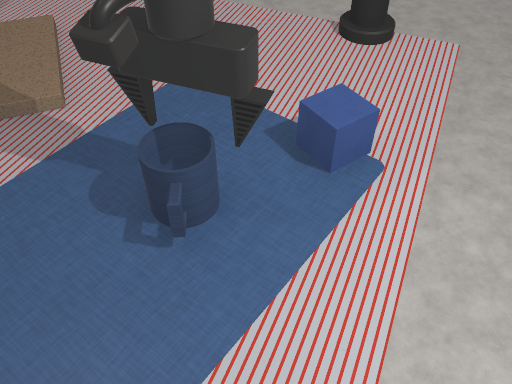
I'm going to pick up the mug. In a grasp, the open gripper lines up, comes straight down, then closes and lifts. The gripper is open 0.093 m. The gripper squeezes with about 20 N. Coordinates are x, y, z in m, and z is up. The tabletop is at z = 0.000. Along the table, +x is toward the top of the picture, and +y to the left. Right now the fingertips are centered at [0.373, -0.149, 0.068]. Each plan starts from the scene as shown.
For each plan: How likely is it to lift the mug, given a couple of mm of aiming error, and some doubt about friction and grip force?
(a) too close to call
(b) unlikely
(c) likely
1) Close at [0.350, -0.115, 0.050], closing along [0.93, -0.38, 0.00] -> a
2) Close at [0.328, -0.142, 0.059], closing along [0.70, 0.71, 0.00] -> b
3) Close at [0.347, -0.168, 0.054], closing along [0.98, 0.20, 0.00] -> b
